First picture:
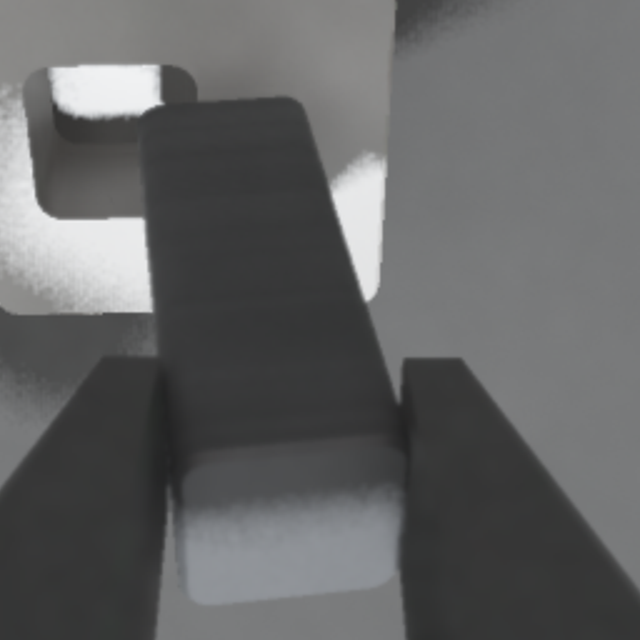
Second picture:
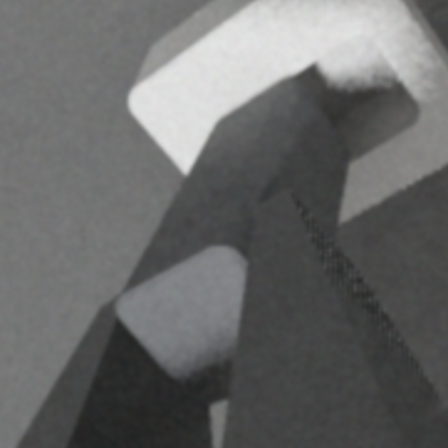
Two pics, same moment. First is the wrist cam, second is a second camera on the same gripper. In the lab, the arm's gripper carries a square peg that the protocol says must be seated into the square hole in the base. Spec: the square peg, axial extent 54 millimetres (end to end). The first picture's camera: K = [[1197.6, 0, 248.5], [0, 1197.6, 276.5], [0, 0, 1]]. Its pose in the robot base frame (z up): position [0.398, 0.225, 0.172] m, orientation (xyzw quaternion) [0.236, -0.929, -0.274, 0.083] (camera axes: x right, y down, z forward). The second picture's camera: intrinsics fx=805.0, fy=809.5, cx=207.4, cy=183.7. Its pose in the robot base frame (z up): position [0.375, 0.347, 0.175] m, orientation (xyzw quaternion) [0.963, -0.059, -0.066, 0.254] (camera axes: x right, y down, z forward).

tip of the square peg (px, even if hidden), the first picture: (222, 169)
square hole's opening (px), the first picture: (114, 145)
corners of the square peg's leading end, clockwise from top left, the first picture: (141, 108), (299, 97), (296, 224), (150, 236)
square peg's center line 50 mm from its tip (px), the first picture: (286, 493)
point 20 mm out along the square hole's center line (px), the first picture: (101, 233)
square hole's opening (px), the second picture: (347, 105)
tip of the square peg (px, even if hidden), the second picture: (281, 142)
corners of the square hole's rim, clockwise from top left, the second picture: (266, 92), (364, 27), (427, 117), (331, 175)
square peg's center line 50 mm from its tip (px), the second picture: (218, 314)
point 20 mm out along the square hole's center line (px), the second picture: (353, 158)
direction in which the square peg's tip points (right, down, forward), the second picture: [0.23, -0.47, 0.85]
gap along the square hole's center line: 2.9 mm
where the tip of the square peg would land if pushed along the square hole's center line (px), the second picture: (281, 134)
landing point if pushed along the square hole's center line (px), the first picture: (222, 157)
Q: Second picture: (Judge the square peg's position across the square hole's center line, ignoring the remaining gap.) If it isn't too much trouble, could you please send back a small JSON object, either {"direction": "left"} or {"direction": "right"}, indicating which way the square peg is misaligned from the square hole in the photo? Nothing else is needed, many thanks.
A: {"direction": "left"}
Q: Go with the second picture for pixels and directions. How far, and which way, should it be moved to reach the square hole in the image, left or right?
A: 11.7 mm right
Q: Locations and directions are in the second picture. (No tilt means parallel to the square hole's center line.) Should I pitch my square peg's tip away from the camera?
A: No.
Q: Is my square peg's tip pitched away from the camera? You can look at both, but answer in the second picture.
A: Yes.
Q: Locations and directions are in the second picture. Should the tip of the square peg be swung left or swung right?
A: It should be swung left.
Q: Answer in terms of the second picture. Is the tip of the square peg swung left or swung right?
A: It's swung right.
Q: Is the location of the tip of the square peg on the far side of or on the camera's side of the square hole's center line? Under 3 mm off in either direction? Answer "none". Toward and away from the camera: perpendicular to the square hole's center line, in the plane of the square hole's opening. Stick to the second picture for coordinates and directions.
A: far side
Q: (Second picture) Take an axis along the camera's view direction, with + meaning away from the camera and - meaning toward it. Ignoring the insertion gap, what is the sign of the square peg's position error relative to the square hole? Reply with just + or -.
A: +
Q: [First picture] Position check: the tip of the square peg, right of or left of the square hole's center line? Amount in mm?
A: right, 12.8 mm
